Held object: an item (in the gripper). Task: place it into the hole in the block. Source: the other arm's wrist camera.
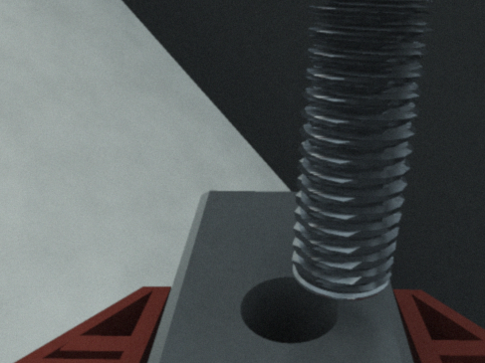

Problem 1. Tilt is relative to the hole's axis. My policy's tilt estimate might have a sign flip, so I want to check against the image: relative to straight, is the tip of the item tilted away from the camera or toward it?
The tip is tilted toward the camera.

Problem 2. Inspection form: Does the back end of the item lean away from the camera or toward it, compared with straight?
The back end leans 5° away from the camera.

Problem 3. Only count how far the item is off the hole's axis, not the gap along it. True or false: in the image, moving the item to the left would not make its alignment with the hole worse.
True

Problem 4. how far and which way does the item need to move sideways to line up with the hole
4 mm left

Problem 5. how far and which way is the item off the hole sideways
4 mm right
